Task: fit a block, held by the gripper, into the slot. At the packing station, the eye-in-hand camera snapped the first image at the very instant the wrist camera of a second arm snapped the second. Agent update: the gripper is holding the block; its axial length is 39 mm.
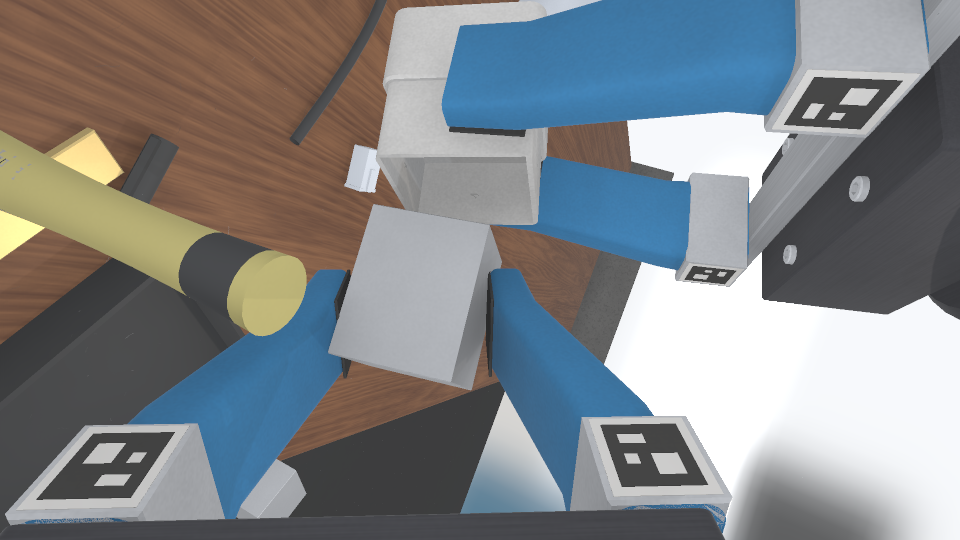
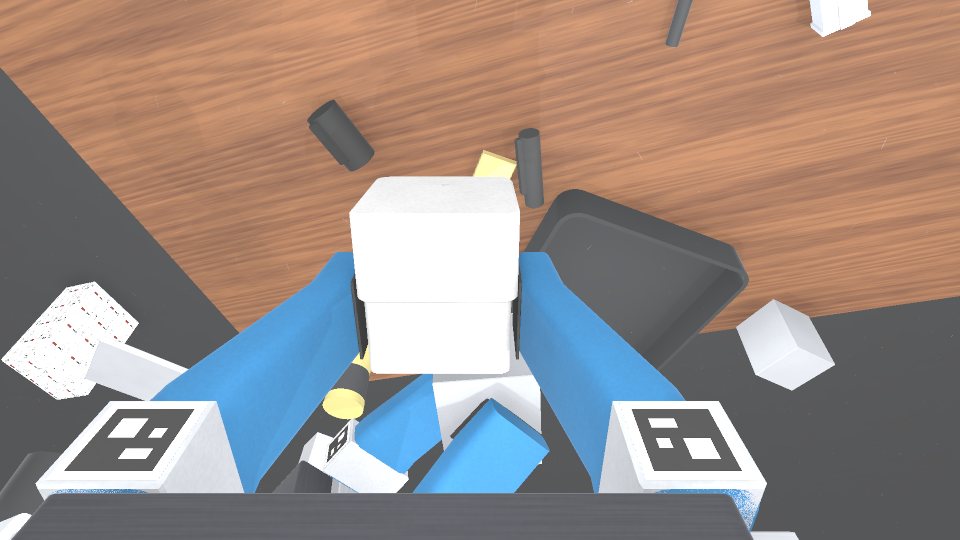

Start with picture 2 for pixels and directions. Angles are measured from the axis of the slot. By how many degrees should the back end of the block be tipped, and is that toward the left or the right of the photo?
5°, toward the left.
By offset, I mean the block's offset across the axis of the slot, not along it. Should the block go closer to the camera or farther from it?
Closer
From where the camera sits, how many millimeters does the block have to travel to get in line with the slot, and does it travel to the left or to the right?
12.0 mm, to the left
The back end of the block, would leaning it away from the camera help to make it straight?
No
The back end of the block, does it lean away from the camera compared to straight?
Yes
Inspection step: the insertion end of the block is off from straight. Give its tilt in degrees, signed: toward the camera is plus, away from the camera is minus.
9°
